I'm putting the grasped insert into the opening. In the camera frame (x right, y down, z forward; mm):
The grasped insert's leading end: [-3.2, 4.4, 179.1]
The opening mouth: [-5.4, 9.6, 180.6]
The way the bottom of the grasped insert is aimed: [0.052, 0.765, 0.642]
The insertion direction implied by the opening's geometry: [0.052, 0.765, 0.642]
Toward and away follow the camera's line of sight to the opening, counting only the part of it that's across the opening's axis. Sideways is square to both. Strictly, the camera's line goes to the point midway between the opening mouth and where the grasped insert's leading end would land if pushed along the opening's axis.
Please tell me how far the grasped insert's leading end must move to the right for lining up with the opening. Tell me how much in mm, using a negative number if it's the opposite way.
-2.6

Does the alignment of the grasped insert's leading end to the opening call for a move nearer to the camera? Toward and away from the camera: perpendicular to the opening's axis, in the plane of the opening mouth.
yes

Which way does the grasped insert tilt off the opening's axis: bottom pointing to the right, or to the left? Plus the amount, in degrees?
0°
